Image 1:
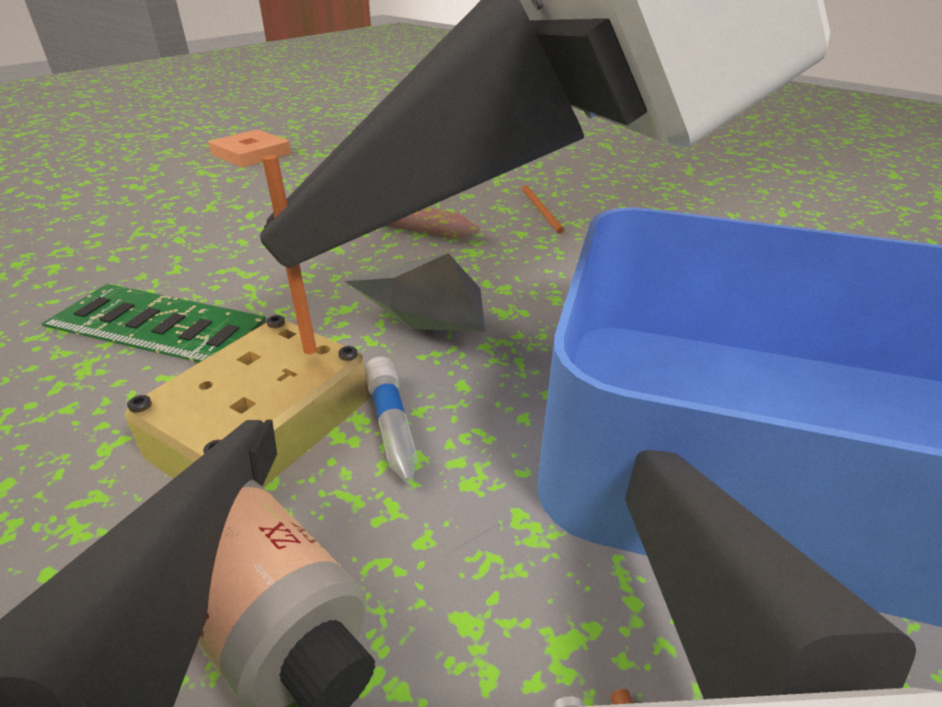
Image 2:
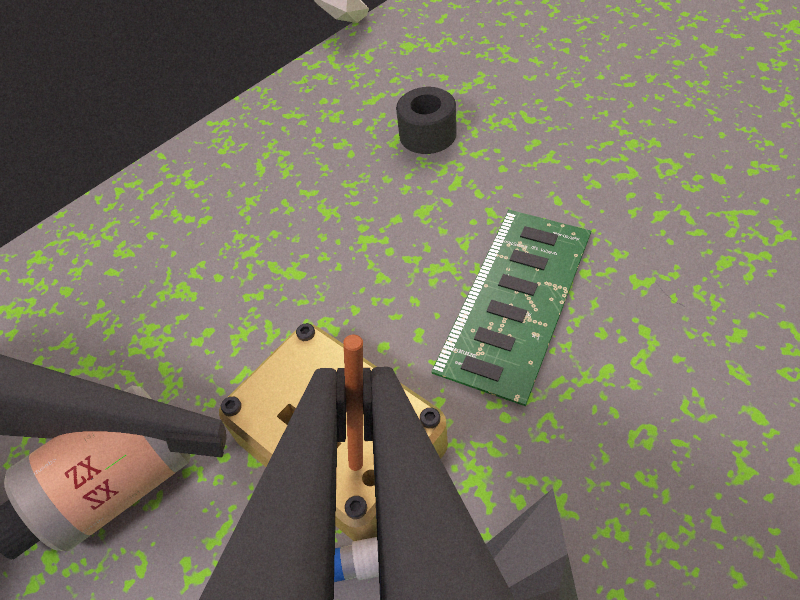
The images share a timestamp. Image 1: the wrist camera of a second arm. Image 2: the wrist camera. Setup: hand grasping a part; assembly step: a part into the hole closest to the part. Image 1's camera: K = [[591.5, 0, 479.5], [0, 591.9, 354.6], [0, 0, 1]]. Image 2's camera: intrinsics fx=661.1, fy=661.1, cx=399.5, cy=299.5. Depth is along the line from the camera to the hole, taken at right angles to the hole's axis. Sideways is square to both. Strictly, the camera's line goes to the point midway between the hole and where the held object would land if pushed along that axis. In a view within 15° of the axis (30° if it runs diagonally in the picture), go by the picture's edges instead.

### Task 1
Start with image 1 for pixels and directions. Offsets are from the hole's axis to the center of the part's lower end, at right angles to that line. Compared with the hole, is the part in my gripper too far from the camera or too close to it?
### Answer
It's too close to the camera.
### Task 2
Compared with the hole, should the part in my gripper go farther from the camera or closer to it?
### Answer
It should go farther from the camera.
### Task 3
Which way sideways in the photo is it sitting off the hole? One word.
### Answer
left
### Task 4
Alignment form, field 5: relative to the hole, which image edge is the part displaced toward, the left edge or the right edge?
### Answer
Left edge
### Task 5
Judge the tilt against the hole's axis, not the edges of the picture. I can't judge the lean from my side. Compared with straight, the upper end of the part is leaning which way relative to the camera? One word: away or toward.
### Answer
away
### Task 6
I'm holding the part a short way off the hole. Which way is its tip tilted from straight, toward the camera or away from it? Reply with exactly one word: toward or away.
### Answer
toward
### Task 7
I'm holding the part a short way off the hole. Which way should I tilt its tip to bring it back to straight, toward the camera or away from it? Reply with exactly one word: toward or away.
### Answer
away
